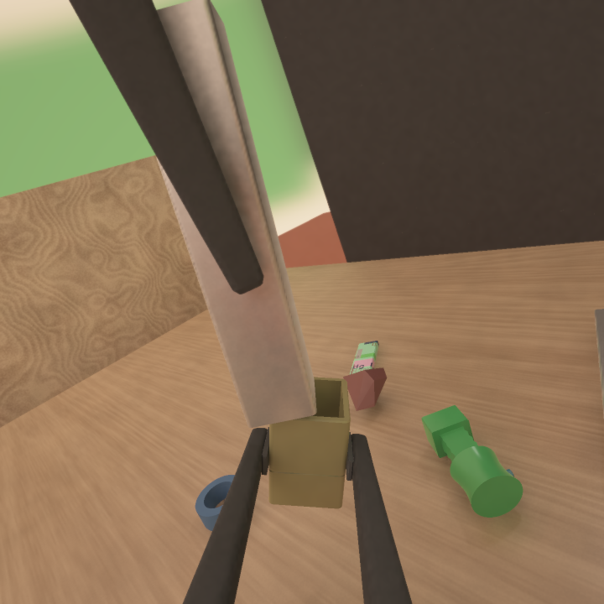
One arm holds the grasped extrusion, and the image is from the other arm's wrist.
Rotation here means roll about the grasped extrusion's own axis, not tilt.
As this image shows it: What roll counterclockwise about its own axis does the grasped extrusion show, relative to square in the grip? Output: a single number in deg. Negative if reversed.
-13.3
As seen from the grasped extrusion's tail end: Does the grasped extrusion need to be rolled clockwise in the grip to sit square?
No
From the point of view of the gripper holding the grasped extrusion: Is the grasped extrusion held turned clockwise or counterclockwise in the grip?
Clockwise
